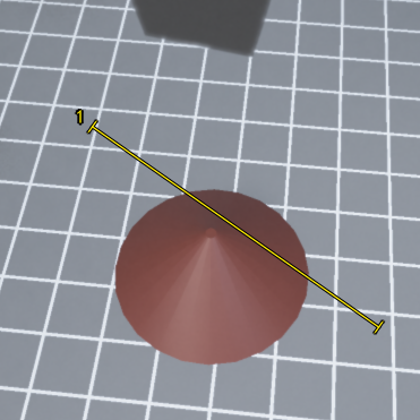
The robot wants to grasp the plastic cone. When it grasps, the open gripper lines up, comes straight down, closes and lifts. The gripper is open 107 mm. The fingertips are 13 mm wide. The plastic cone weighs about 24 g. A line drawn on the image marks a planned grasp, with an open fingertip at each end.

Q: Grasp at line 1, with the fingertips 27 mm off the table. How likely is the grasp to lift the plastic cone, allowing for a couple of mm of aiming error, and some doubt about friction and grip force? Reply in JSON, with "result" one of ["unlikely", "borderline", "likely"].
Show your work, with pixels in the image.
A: Open fingertips: (92, 126) and (378, 327)
Way in: clear.
Between the pads: nothing. They close 3 mm short of it.
Answer: {"result": "unlikely"}
